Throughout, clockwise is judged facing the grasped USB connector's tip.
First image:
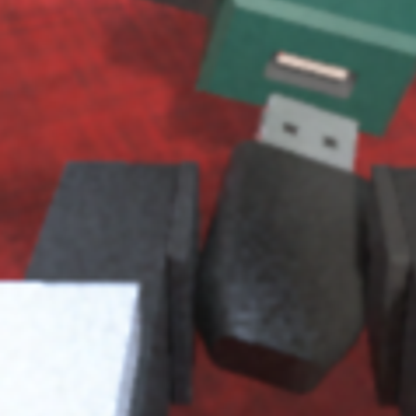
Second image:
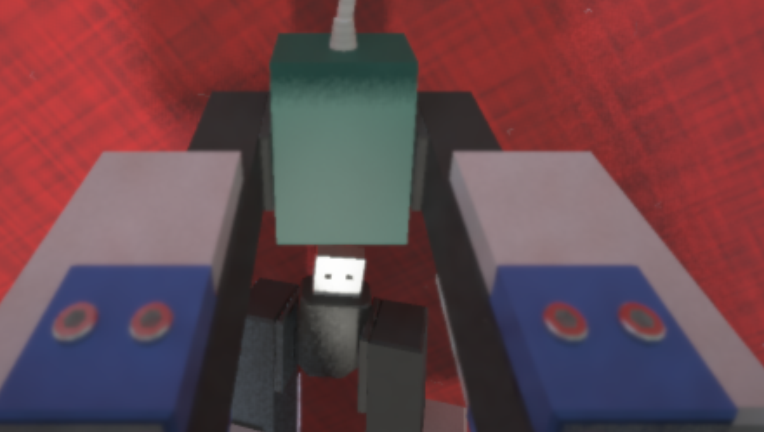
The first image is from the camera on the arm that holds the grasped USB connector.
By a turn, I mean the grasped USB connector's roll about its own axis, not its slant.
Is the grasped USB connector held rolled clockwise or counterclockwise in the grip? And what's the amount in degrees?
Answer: Counterclockwise, 17 deg

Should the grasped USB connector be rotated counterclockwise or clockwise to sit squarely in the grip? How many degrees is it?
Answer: Clockwise, 17 deg
